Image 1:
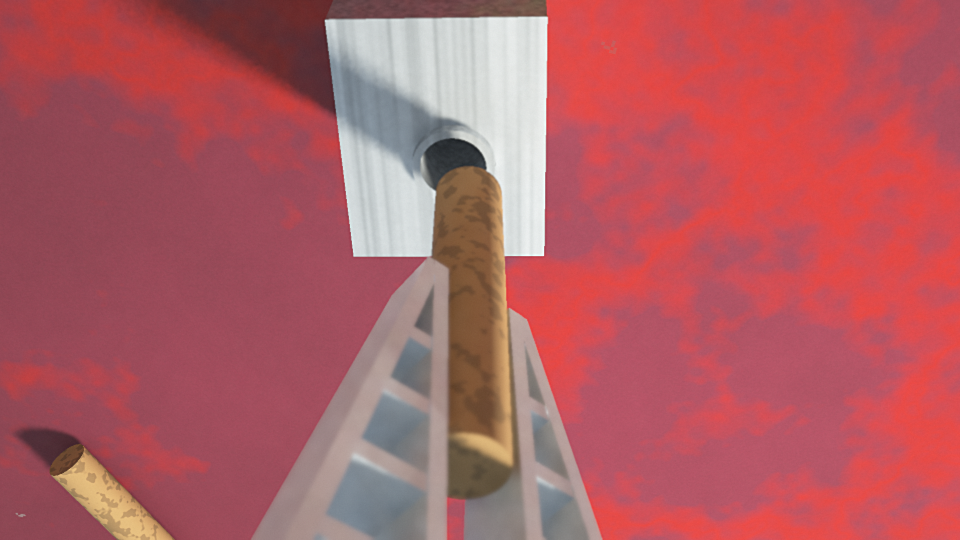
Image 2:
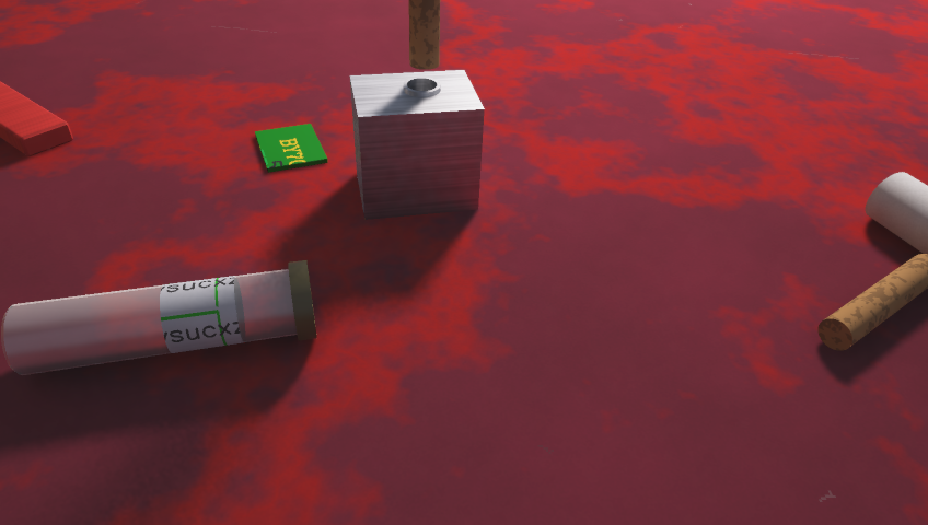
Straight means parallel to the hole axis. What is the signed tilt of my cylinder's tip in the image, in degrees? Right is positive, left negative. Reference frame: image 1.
-2°
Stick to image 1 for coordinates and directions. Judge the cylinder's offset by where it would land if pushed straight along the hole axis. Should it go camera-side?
Yes.
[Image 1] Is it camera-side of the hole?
No.
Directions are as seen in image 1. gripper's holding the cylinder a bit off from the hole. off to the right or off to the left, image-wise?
to the right
